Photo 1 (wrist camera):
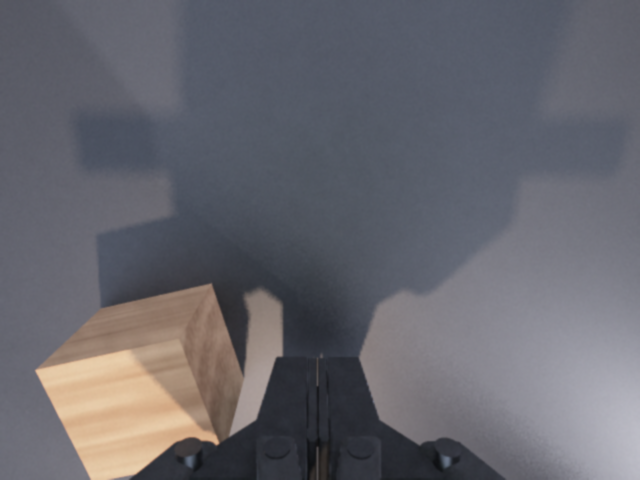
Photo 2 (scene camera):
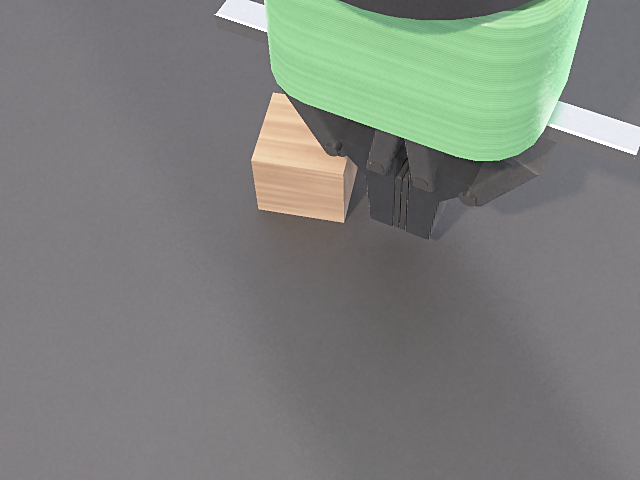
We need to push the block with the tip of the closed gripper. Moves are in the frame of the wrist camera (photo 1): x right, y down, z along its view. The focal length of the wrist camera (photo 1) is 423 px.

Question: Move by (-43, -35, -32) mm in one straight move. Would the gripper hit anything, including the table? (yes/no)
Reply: yes

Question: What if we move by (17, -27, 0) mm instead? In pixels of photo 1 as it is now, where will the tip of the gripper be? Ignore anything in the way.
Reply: (383, 274)
